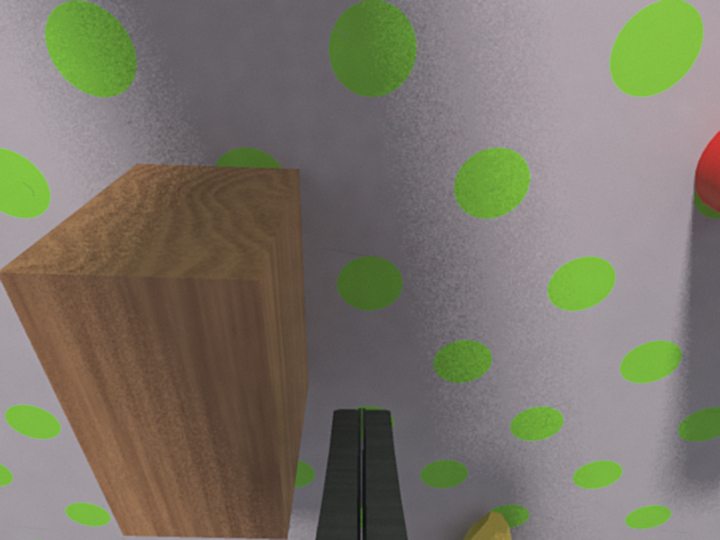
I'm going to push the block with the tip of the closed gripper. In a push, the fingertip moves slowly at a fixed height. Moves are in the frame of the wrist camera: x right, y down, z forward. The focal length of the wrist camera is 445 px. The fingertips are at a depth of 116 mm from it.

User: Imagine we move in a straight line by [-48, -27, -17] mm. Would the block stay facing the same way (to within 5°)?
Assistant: No.
